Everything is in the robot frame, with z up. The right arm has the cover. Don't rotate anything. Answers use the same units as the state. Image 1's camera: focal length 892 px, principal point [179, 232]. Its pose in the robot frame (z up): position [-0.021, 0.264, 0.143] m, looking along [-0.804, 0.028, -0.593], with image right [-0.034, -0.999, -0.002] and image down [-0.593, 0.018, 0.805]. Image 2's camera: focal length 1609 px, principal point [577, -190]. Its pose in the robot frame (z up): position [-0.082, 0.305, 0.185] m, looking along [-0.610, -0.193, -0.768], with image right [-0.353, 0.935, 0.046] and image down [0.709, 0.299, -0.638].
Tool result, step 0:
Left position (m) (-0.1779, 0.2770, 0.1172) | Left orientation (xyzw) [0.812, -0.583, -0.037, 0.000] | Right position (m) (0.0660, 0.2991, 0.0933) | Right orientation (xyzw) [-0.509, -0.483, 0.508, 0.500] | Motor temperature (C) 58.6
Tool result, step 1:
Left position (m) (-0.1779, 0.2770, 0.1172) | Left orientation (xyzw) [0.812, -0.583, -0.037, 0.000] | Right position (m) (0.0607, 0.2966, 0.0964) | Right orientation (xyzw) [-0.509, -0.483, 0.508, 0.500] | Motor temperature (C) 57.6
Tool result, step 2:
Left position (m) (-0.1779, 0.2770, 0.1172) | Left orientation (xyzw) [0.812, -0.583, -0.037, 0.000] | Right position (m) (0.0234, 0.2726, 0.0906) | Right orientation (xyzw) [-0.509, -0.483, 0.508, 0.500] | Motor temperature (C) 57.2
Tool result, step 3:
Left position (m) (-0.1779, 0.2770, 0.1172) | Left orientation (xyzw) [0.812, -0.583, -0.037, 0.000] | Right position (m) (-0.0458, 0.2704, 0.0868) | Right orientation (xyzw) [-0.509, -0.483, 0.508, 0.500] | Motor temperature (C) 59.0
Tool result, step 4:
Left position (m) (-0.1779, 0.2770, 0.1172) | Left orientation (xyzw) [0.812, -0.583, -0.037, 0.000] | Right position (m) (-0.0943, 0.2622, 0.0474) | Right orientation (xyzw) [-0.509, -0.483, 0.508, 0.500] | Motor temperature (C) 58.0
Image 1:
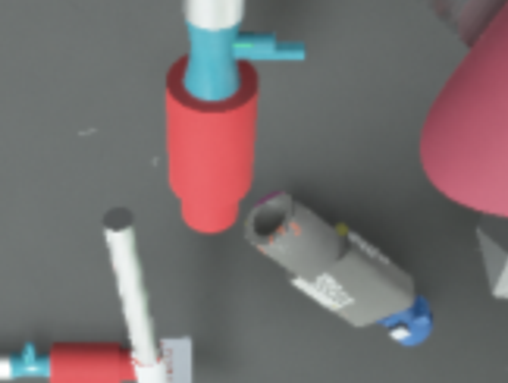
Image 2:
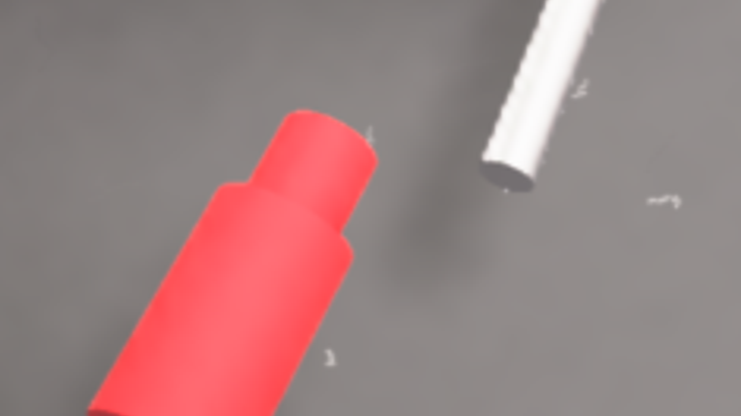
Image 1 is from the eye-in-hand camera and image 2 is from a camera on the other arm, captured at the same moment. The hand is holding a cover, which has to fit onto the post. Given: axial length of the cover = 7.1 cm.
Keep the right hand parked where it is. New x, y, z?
(-0.0943, 0.2622, 0.0474)
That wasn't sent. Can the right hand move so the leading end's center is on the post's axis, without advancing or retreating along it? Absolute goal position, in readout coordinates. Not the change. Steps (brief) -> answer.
Now at (-0.0943, 0.2622, 0.0474)
Move by (-0.0007, 0.0167, -0.0010)
x: -0.0943 - 0.0007 = -0.0950
y: 0.2622 + 0.0167 = 0.2789
z: 0.0474 - 0.0010 = 0.0464
So: (-0.0950, 0.2789, 0.0464)
